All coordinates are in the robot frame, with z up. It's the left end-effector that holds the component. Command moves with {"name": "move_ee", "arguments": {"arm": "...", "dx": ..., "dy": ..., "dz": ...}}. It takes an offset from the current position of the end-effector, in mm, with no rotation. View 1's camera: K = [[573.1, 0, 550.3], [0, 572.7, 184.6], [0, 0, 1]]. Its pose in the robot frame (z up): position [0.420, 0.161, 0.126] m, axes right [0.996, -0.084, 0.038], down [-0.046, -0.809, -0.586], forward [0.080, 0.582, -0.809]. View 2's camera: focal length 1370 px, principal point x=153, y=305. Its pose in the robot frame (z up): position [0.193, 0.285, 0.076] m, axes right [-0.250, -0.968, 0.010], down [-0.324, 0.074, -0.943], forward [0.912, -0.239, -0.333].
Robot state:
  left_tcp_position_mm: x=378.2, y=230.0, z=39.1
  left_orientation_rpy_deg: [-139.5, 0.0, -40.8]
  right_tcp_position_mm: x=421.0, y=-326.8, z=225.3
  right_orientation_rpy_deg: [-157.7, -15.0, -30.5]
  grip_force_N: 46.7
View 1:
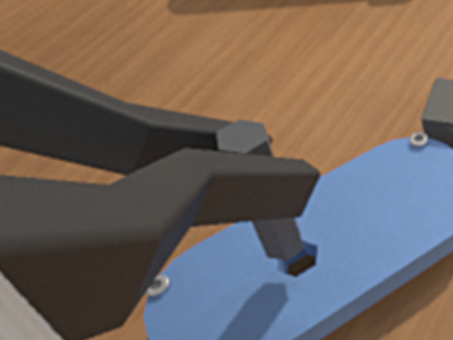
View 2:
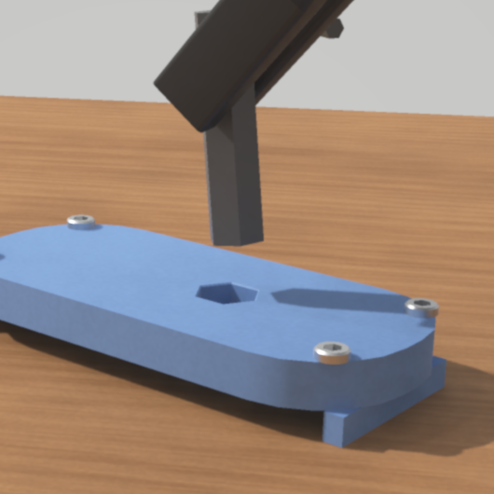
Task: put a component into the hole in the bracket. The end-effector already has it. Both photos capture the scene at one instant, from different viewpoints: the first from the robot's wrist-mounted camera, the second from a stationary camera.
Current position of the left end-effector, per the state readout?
x=378.2, y=230.0, z=39.1

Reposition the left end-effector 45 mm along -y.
{"name": "move_ee", "arguments": {"arm": "left", "dx": 0.0, "dy": -45.0, "dz": 0.0}}

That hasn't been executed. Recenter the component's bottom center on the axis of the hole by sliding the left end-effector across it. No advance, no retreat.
{"name": "move_ee", "arguments": {"arm": "left", "dx": -0.1, "dy": 1.2, "dz": 0.0}}
